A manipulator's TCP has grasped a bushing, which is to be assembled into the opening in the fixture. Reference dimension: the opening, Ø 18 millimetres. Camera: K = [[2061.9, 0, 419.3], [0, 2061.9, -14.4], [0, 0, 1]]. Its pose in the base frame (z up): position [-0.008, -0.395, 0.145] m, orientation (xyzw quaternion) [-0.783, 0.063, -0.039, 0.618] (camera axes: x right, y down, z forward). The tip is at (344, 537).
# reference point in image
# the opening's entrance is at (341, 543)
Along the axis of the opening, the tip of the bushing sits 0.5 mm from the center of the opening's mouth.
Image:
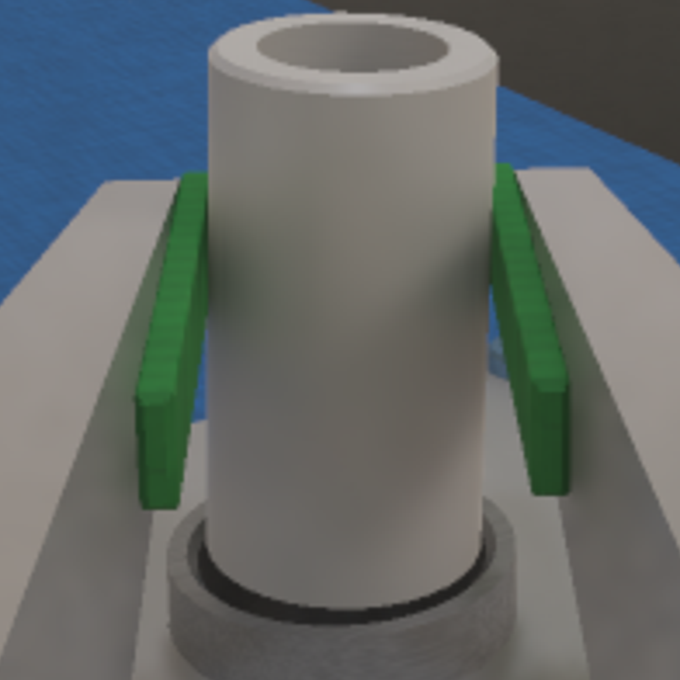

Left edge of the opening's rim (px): (197, 549)
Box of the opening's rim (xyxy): [196, 476, 484, 619]
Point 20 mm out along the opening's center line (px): (333, 241)
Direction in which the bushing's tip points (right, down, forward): [-0.03, 0.97, 0.23]
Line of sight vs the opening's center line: 61°
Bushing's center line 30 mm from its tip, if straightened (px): (331, 74)
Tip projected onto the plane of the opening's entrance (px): (344, 544)
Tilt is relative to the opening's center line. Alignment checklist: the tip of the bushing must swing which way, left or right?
right
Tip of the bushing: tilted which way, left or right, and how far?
2° to the left
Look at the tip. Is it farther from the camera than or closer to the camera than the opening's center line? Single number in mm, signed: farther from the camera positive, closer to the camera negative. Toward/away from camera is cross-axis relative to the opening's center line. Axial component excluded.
-0.1
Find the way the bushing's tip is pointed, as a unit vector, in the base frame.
[-0.04, 0.00, -1.00]
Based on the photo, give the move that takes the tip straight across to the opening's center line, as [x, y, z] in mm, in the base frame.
[-0.2, 0.2, 0.0]
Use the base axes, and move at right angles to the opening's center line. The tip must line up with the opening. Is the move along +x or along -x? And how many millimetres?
-x, 0.2 mm
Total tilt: 2°
